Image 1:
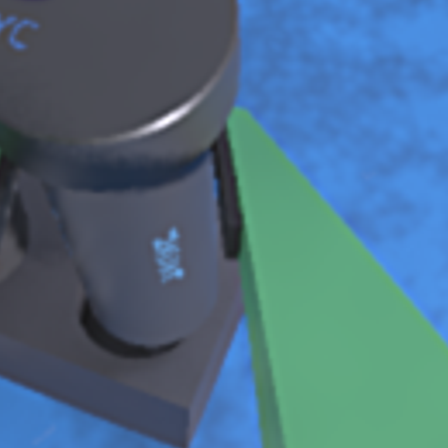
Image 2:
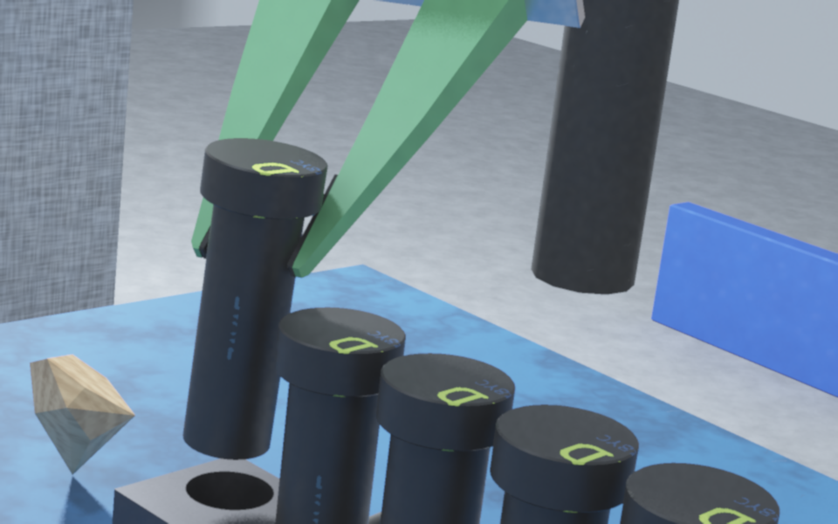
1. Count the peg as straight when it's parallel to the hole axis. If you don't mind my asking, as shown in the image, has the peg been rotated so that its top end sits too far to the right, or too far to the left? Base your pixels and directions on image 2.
Its top end sits 3° too far to the right.
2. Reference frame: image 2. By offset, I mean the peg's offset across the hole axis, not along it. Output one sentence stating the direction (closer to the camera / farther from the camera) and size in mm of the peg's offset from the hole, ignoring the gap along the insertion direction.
The peg is 3.3 mm farther from the camera.
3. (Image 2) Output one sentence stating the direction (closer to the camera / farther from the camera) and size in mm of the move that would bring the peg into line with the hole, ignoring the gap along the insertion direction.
Move it 3.3 mm closer to the camera.
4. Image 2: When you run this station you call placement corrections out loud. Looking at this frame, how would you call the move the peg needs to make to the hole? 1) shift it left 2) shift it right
2
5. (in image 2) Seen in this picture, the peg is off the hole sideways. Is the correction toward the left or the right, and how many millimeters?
Toward the right, 2.3 mm
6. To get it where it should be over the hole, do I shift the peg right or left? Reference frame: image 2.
right
